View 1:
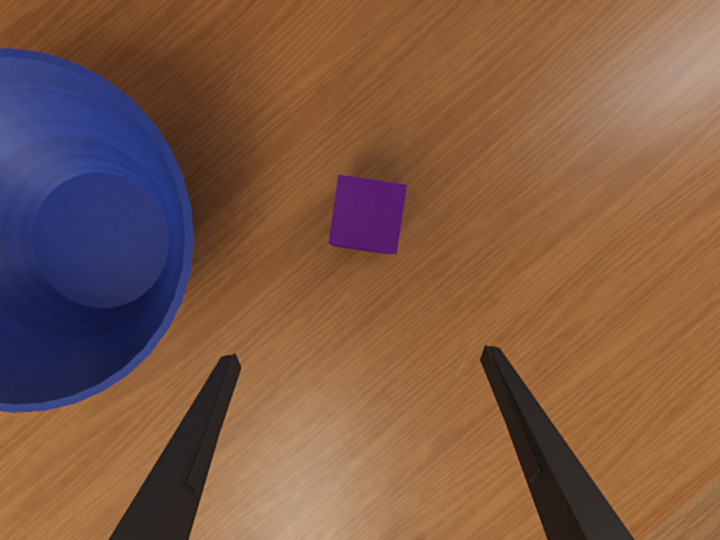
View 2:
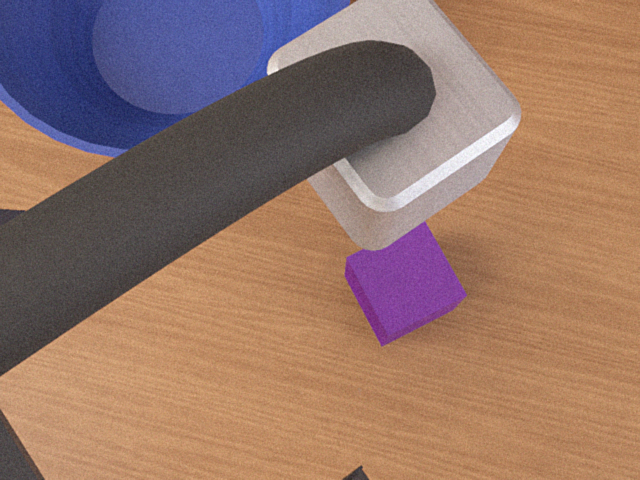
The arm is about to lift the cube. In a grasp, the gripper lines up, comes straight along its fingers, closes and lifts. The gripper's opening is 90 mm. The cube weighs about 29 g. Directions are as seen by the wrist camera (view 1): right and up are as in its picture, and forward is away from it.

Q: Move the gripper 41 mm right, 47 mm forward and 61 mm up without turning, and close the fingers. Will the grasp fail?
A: Yes

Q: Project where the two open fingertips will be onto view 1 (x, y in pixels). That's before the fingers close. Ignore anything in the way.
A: (353, 216) and (524, 211)
